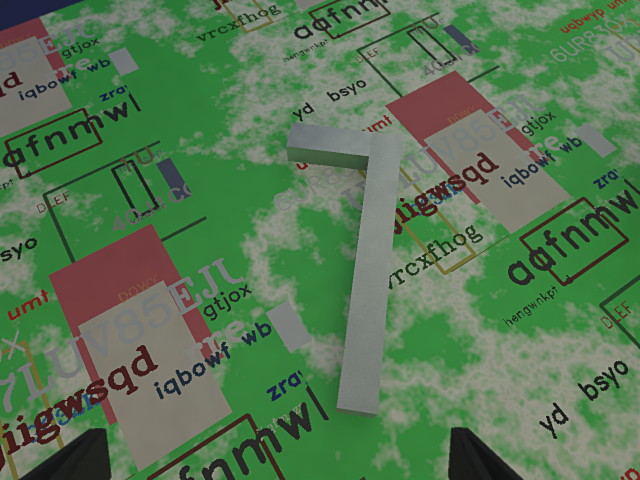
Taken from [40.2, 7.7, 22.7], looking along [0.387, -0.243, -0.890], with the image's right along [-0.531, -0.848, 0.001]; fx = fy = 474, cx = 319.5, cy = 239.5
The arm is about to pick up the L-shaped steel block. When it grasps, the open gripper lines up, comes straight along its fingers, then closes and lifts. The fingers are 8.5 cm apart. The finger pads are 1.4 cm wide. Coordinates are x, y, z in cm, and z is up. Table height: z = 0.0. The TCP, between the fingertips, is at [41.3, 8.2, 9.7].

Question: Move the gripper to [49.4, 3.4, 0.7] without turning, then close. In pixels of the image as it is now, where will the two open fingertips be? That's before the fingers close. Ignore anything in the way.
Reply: [211, 260] and [377, 260]

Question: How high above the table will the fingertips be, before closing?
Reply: 0.7 cm

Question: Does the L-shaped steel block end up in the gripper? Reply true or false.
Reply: false

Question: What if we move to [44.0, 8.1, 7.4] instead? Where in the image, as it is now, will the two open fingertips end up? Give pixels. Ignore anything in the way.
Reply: [112, 375] and [381, 374]

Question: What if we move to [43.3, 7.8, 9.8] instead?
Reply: [97, 372] and [415, 371]

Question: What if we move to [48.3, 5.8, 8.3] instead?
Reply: [120, 227] and [365, 227]

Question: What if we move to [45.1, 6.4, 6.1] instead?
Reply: [158, 329] and [395, 329]

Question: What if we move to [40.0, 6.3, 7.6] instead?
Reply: [217, 459] and [509, 458]

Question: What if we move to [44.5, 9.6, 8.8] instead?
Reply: [34, 378] and [330, 378]

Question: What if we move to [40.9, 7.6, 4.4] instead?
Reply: [189, 462] and [432, 461]
